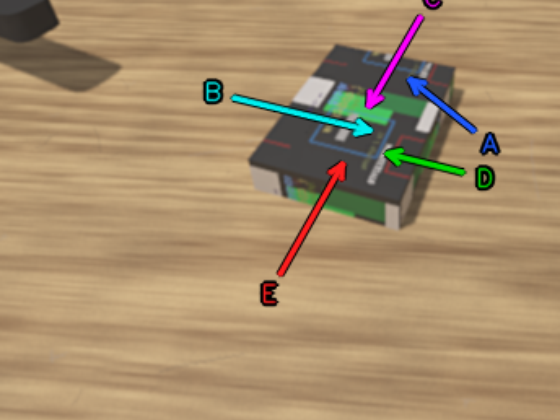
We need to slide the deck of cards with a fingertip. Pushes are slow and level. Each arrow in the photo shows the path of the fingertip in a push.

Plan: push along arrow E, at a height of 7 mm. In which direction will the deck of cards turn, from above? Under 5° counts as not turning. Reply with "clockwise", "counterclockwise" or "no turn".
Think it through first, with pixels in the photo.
The push goes from [280, 273] to [342, 164].
In the photo, it goes mostly up.
The center of mass is at [362, 123].
The push's line passes through the center of mass.
Pushing up, through the center of mass, slides it with almost no turn.
Answer: no turn
